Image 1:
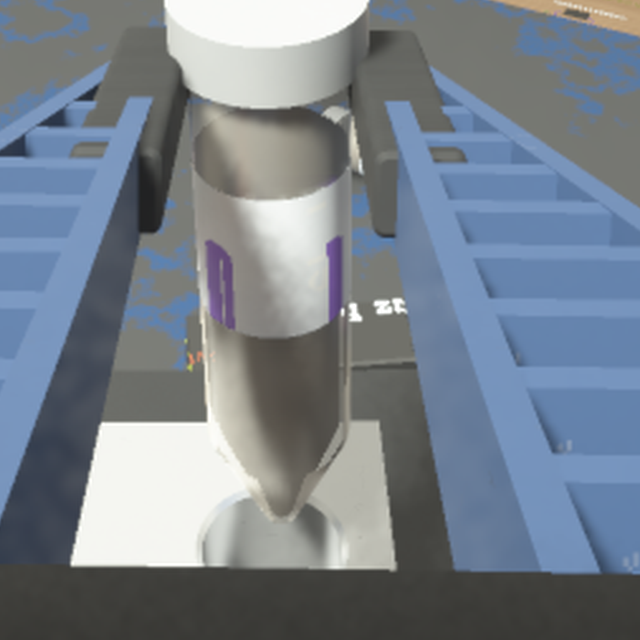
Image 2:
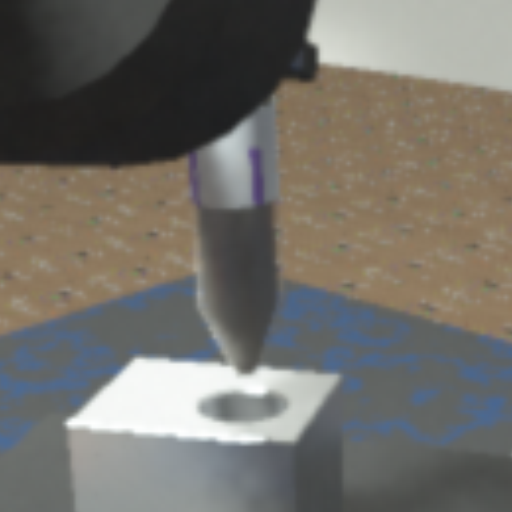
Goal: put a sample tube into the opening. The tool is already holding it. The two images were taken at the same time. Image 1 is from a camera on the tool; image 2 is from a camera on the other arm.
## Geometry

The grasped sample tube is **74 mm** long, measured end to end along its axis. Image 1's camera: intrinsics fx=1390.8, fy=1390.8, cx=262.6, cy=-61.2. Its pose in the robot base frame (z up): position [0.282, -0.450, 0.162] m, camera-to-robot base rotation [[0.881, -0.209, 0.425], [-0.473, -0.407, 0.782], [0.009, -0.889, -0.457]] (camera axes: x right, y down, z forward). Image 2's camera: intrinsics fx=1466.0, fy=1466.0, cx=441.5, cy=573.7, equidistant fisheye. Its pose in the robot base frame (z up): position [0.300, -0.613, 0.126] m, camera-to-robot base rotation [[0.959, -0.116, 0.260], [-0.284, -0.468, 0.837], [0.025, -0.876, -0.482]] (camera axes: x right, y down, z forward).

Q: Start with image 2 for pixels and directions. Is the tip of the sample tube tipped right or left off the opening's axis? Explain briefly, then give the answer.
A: Tip at (246, 375)
30 mm back along its center line: (237, 228)
If it were straight, that would be at (243, 228)
The difference has a component of 6.0 px left
At about 5.27 px/mm, that's 6.0 / 5.27 = 1.1 mm
Its back end leans asin(1.1 / 30) = 2° that way, so its tip points right
Answer: right
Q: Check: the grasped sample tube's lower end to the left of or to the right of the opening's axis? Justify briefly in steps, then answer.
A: Tip at (246, 375), opening at (242, 404)
Gap along the axis ≈ 6.4 mm
Pushed straight in, it lands at (247, 404)
Its miss has a component of 5.7 px right
Scale that way ≈ 5.02 px/mm
Offset = 5.7 / 5.02 = 1.1 mm
Answer: right
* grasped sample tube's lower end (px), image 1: (281, 509)
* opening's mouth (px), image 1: (271, 546)
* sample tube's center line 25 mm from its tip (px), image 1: (277, 358)
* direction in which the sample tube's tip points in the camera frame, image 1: [0.03, 0.88, 0.47]
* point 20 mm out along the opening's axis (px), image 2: (239, 309)
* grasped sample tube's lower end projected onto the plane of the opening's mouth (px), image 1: (280, 544)
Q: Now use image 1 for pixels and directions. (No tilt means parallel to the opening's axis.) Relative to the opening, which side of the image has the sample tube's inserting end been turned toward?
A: Right
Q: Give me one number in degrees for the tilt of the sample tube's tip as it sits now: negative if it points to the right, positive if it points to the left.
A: -2°
